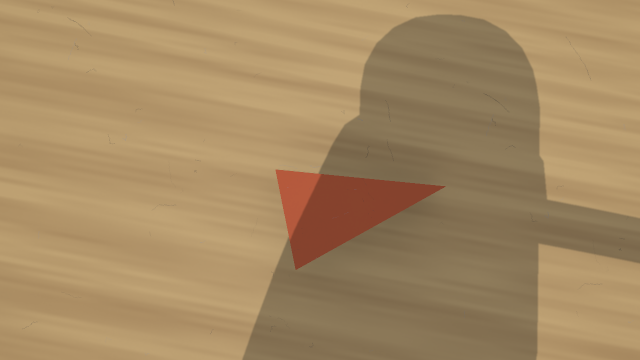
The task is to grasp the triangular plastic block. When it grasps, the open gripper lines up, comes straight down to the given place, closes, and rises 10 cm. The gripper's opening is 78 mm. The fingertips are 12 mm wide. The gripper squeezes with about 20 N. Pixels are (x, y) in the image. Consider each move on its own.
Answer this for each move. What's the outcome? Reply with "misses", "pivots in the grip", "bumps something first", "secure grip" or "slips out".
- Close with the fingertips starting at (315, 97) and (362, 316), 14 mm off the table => secure grip
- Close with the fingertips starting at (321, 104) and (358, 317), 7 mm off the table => secure grip
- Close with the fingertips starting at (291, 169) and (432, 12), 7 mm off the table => bumps something first
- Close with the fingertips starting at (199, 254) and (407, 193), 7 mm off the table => bumps something first
